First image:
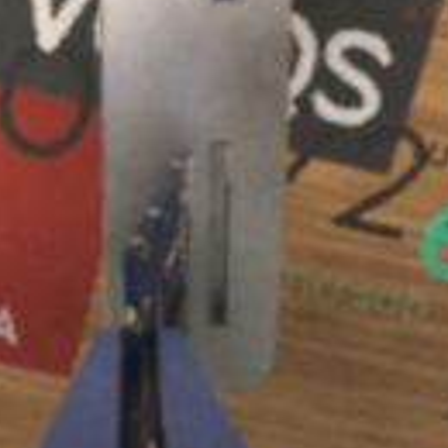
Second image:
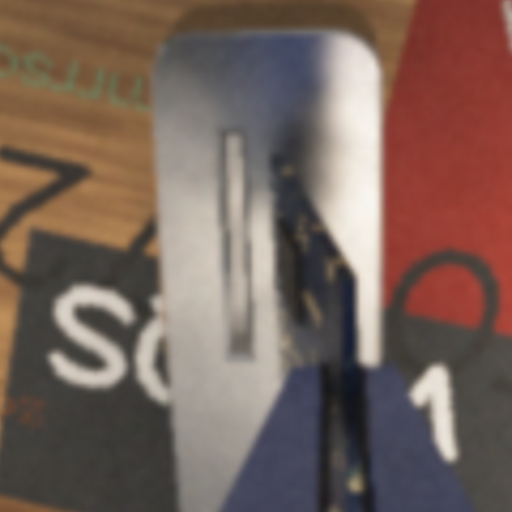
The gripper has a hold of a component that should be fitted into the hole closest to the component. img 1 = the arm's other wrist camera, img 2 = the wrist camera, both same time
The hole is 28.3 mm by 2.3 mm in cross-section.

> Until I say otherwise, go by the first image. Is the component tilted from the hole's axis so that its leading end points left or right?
right
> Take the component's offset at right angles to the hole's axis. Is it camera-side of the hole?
Yes.
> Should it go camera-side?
No.
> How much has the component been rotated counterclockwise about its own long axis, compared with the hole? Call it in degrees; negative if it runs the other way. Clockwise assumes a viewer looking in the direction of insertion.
+1
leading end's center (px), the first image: (186, 240)
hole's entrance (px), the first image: (221, 238)
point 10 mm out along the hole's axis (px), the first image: (227, 265)
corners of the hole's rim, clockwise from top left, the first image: (215, 145), (231, 145), (226, 323), (211, 323)
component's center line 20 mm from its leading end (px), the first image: (160, 302)
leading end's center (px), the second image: (279, 267)
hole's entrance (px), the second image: (235, 250)
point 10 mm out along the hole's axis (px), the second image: (228, 284)
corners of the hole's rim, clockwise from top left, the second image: (220, 136), (240, 135), (249, 357), (230, 357)
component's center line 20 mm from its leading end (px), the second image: (314, 340)
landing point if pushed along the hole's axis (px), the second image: (280, 257)
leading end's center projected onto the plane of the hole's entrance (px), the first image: (185, 232)
